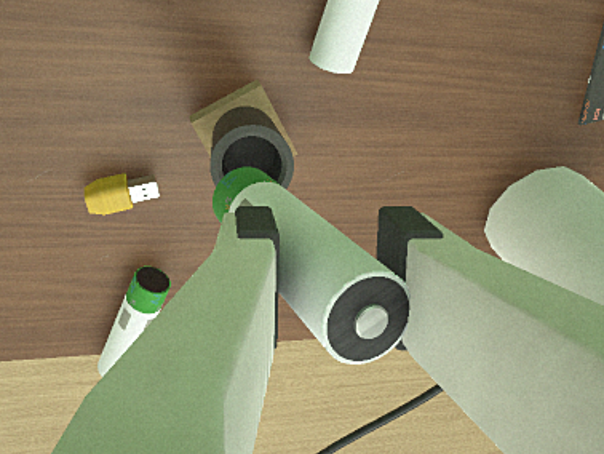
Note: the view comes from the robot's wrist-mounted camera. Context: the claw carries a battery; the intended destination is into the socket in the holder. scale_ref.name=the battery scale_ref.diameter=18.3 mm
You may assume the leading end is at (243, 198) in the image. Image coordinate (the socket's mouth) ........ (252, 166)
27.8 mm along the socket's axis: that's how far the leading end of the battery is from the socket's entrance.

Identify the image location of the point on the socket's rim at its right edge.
(282, 166)

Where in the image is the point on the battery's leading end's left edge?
(211, 201)

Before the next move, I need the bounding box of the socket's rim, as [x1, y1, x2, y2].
[222, 136, 282, 195]

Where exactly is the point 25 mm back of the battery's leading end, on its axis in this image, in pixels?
(279, 232)

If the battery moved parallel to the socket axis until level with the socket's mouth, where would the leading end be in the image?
(239, 175)

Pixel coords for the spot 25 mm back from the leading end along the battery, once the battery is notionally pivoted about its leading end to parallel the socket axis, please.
(247, 226)

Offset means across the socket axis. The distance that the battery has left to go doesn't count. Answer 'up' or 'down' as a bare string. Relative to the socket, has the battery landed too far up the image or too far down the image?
down

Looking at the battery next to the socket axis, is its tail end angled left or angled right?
Right

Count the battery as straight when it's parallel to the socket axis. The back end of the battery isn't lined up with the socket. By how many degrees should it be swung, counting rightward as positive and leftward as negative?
-18°

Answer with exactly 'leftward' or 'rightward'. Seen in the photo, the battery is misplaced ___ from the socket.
leftward

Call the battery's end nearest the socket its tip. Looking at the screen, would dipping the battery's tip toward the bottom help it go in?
Yes

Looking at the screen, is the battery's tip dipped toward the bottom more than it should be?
No

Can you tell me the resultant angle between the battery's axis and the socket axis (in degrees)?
18
